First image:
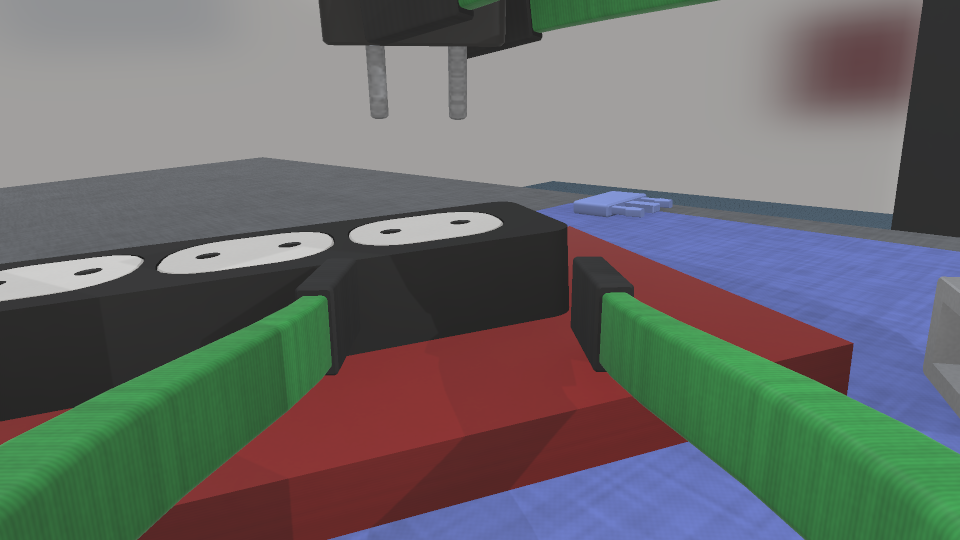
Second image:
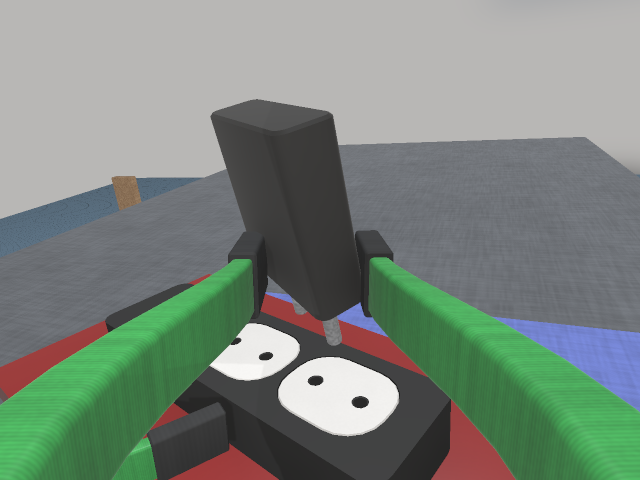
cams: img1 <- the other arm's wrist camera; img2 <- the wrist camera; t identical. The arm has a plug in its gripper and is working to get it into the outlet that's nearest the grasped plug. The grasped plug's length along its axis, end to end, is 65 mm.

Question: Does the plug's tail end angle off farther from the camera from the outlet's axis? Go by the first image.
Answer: No
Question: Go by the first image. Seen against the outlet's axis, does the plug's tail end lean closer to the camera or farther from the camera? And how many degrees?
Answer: 10.6° closer
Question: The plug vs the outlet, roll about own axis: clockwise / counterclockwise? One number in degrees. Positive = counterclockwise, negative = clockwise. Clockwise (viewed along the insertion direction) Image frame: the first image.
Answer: -18.6
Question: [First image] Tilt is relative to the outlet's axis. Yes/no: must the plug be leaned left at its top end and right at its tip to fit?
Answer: yes
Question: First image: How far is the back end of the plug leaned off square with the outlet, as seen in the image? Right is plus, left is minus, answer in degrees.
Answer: 3.3°
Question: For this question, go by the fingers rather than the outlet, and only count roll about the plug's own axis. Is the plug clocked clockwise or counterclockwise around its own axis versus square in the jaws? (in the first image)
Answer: Counterclockwise
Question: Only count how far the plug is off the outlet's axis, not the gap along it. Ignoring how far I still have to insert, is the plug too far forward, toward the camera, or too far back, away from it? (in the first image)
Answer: It's too far forward.
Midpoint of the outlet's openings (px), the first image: [425, 226]
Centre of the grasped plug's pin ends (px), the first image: [418, 117]
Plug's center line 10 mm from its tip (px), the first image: [417, 75]
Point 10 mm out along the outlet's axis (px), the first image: [422, 189]
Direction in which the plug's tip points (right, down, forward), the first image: [-0.01, 0.89, 0.45]
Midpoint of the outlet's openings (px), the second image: [337, 390]
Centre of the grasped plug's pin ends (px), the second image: [317, 325]
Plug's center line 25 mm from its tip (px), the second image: [300, 256]
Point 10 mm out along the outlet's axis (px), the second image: [334, 365]
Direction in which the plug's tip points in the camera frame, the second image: [0.19, 0.85, 0.48]
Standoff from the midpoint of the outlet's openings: 28.2 mm
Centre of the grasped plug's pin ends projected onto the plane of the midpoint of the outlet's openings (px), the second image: [325, 400]
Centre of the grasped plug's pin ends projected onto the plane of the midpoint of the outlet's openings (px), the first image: [429, 231]
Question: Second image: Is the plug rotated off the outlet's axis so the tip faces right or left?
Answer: Right
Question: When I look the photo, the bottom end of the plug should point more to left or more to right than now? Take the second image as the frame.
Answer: left
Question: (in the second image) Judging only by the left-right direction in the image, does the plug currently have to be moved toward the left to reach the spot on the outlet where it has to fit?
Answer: No
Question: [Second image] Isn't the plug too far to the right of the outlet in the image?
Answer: No
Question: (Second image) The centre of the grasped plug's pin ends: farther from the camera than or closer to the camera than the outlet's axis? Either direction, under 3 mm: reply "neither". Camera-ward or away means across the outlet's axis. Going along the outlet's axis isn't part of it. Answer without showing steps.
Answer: Closer
